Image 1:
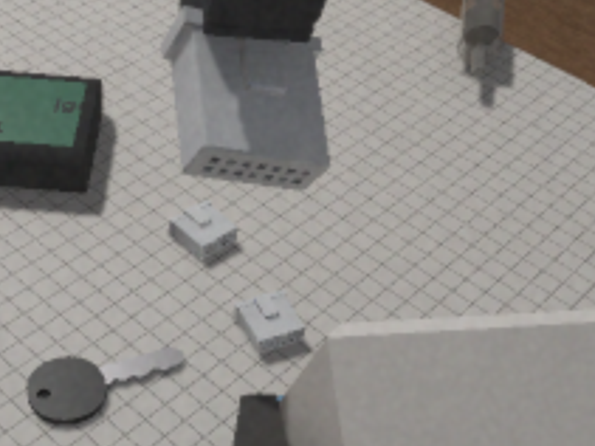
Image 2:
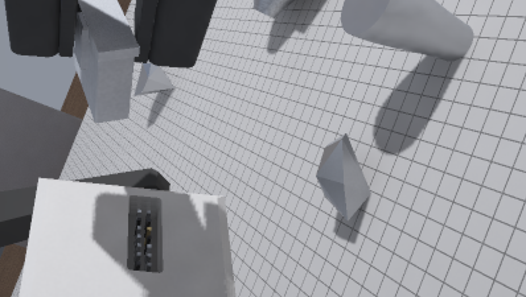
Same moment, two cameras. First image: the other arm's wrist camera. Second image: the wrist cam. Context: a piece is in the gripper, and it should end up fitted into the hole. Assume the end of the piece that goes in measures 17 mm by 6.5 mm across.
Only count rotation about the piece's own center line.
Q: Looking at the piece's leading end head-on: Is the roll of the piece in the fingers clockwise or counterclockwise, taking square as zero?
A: clockwise
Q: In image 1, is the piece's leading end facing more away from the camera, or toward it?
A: toward
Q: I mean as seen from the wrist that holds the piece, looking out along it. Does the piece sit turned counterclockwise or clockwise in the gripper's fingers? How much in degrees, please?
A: counterclockwise, 17 degrees
